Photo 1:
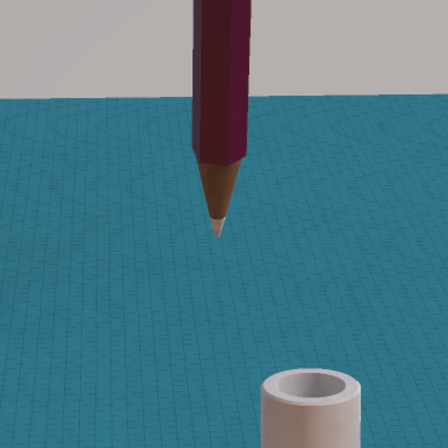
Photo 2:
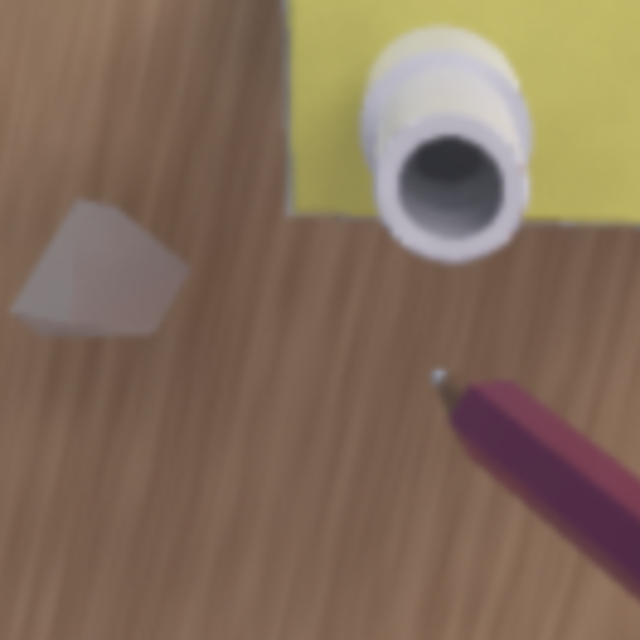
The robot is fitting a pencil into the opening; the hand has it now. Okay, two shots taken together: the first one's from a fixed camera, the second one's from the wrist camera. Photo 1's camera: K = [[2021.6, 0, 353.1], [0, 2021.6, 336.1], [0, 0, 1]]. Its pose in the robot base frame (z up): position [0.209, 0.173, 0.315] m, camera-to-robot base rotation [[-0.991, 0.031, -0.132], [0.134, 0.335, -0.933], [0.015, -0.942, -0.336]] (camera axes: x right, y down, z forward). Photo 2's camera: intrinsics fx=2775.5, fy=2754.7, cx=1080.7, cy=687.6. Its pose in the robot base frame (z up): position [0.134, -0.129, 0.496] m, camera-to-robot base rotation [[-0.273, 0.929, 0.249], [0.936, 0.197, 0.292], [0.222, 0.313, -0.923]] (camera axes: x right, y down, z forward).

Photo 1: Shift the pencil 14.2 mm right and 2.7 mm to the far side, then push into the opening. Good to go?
Not yet. Tilt the pencil's back end 19 deg to the far side, pivoting on its leading end. Then make that move, and push it straight in.
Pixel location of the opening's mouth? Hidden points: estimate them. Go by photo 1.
[311, 385]
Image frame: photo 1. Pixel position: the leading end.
[217, 235]
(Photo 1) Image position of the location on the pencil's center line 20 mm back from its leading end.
[219, 121]
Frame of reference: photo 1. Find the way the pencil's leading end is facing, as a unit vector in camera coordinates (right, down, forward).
[-0.06, 0.78, 0.62]
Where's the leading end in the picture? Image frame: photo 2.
[436, 374]
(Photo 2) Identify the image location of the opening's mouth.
[451, 188]
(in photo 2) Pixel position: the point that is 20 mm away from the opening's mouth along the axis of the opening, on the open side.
[454, 218]
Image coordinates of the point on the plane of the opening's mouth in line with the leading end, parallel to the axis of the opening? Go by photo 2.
[434, 325]
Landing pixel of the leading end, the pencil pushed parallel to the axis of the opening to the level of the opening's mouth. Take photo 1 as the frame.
[218, 391]
